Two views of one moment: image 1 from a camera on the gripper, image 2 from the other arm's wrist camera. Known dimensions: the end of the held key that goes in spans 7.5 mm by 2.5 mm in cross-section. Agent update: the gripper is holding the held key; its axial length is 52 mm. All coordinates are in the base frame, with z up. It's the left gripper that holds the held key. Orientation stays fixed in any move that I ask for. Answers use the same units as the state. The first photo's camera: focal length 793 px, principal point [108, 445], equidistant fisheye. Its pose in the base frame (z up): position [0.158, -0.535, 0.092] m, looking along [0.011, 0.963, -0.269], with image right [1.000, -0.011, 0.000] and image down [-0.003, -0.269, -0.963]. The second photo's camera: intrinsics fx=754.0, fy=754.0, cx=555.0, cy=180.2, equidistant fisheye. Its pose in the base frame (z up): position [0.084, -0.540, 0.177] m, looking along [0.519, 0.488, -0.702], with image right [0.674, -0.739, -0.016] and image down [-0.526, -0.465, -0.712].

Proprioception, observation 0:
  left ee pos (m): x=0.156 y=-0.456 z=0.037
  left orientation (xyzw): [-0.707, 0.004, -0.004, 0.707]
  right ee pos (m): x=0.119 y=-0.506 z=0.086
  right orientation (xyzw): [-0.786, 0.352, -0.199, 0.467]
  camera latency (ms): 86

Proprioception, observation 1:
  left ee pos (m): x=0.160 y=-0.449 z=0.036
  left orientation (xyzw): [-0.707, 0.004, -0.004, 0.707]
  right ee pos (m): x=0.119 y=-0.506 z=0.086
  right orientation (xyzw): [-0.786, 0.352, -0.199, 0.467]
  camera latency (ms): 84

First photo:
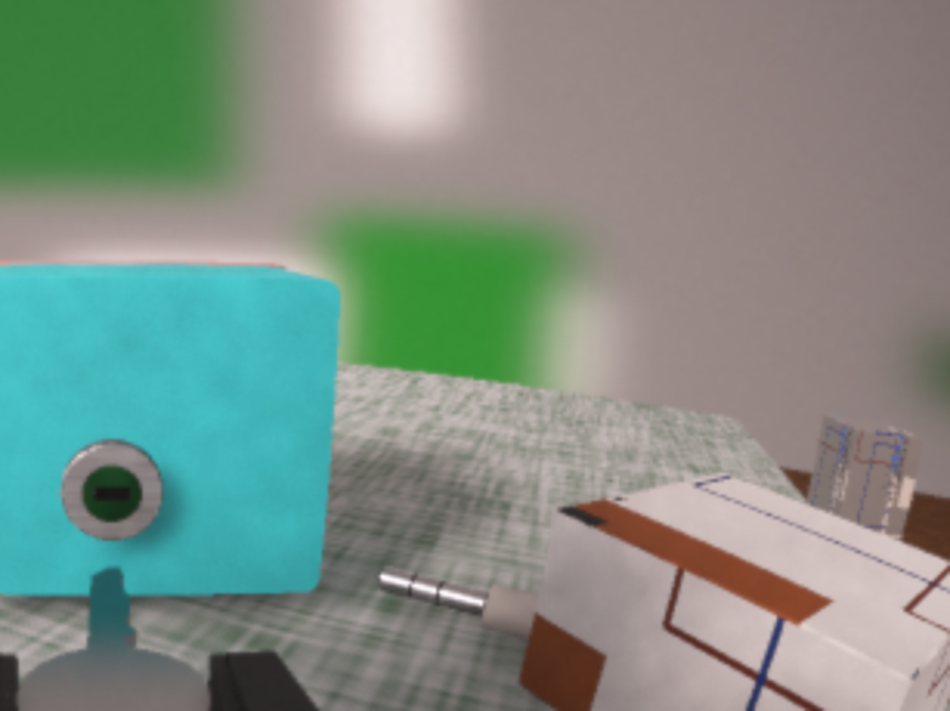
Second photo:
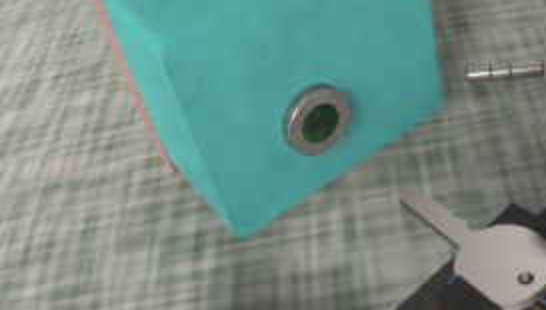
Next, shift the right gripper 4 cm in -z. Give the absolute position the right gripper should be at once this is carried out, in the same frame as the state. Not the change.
x=0.119 y=-0.506 z=0.046
